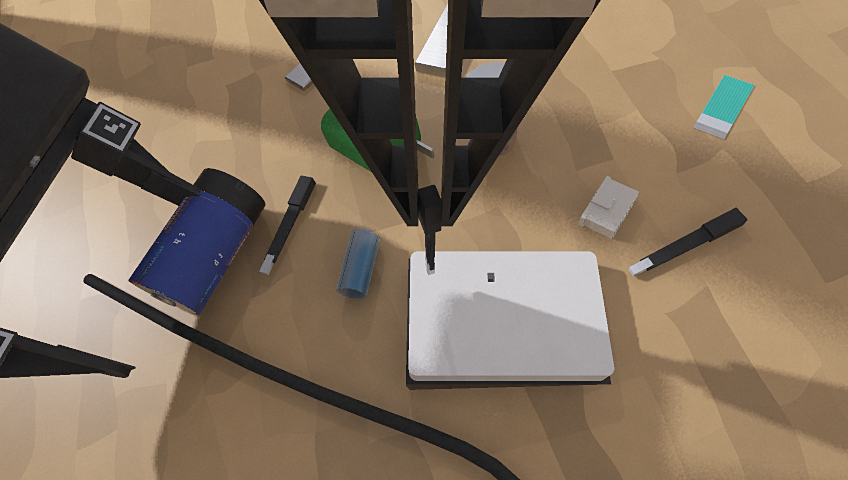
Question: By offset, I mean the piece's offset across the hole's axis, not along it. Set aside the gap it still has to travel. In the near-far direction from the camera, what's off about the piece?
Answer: It's too near the camera.

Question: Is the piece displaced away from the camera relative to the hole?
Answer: No

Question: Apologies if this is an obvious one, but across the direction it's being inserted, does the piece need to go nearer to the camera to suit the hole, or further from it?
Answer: further

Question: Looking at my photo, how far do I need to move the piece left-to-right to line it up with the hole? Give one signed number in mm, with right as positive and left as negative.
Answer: +24.9 mm

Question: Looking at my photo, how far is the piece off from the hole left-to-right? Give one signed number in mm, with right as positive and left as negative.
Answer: -24.9 mm

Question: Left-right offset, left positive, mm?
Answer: 24.9 mm
